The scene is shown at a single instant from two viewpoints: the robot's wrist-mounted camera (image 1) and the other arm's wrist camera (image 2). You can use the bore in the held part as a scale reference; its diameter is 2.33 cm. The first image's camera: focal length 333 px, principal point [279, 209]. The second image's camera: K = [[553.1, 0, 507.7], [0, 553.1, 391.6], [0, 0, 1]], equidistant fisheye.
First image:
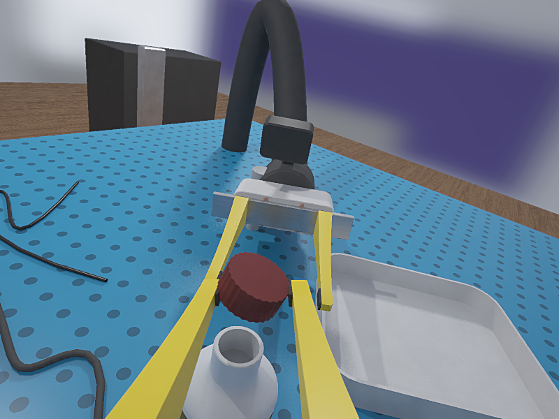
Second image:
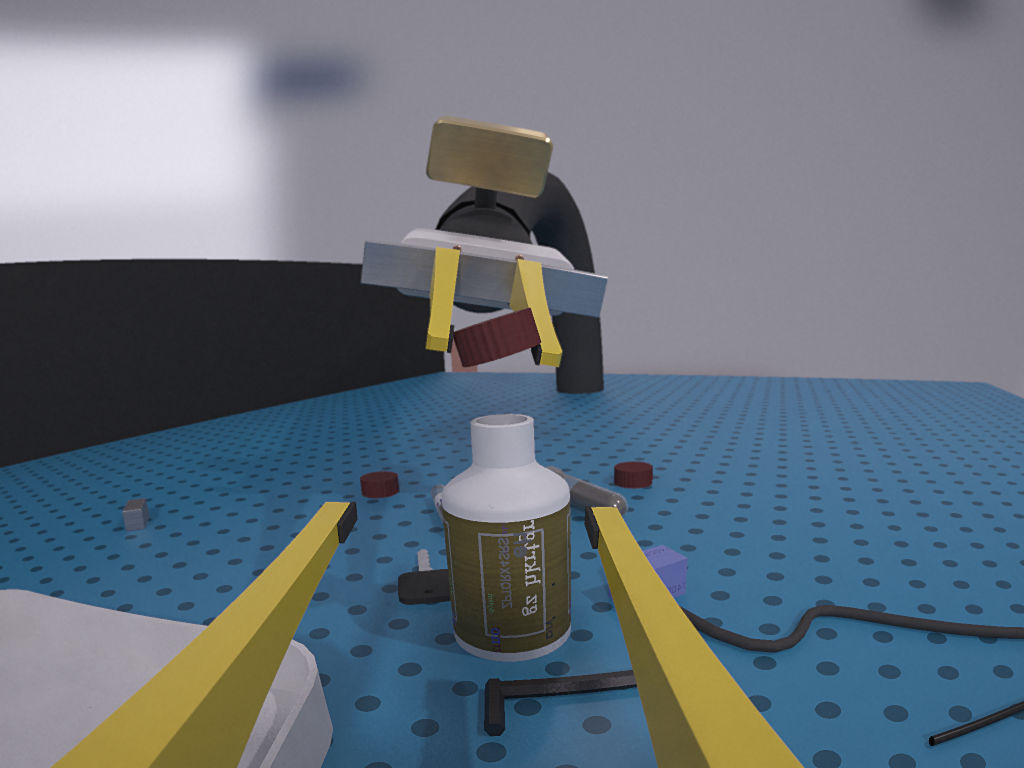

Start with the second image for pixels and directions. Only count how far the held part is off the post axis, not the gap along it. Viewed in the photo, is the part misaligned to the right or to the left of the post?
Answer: Right
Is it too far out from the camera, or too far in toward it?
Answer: Too far in toward the camera, 6 mm.
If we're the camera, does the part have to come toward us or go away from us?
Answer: away from us
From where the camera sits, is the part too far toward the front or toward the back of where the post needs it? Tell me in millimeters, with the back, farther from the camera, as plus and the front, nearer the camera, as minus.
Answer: -6 mm
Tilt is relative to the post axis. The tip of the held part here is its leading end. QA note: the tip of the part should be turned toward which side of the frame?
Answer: Left
